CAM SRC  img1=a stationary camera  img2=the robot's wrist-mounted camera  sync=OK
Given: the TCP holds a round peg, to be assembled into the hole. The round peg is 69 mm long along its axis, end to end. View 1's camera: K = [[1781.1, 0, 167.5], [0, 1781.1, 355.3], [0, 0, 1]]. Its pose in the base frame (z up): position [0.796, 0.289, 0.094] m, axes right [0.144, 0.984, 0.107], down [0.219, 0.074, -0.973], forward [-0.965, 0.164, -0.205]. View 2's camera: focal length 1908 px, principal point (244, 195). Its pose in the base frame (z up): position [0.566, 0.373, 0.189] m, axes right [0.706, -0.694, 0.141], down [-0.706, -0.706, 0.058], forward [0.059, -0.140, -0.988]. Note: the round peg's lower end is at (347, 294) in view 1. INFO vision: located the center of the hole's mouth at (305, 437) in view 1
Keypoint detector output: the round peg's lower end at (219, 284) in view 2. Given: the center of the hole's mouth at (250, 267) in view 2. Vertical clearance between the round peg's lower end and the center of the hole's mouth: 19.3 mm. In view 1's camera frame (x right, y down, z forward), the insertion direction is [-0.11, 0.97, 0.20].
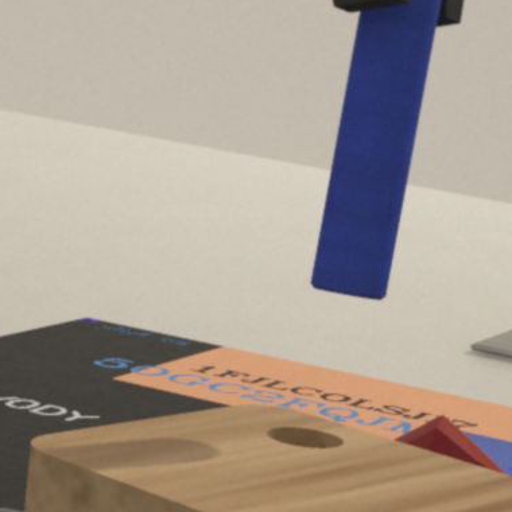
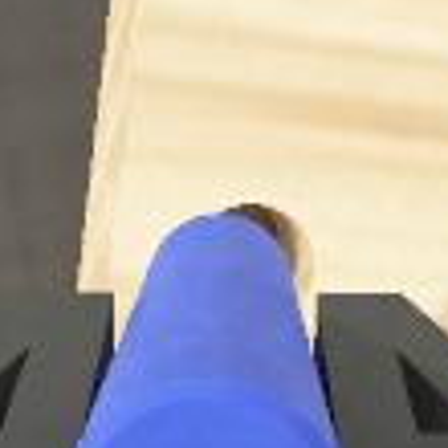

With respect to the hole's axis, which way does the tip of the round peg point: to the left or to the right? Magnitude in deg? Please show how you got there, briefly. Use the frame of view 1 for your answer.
Tip at (347, 294)
30 mm back along its center line: (388, 70)
If it were straight, that would be at (376, 67)
The difference has a component of 12.1 px to the right
At about 7.69 px/mm, that's 12.1 / 7.69 = 1.6 mm
Its back end leans asin(1.6 / 30) = 3° that way, so its tip points to the left
=> 3 degrees left
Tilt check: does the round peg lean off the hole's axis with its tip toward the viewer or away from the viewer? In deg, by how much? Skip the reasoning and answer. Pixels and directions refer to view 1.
7 degrees toward
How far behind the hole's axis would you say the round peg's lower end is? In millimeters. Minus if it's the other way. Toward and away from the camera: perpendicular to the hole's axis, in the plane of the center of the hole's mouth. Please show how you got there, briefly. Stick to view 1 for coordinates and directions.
Tip at (347, 294), hole at (305, 437)
Gap along the axis ≈ 19.3 mm
Pushed straight in, it lands at (329, 433)
Its miss has a component of 7.1 px away from the viewer
Scale that way ≈ 1.77 px/mm
Offset = 7.1 / 1.77 = 4.0 mm
=> 4.0
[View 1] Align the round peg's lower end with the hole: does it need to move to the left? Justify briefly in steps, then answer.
Tip at (347, 294), hole at (305, 437)
Gap along the axis ≈ 19.3 mm
Pushed straight in, it lands at (329, 433)
Its miss has a component of 23.4 px to the right
Scale that way ≈ 7.47 px/mm
Offset = 23.4 / 7.47 = 3.1 mm
=> yes
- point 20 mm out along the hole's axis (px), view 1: (323, 290)
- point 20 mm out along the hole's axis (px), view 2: (291, 294)
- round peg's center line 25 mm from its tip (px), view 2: (216, 336)
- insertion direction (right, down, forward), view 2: [-0.14, -0.06, 0.99]
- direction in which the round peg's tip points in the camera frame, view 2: [-0.01, -0.07, 1.00]
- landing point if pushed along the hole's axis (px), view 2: (189, 259)
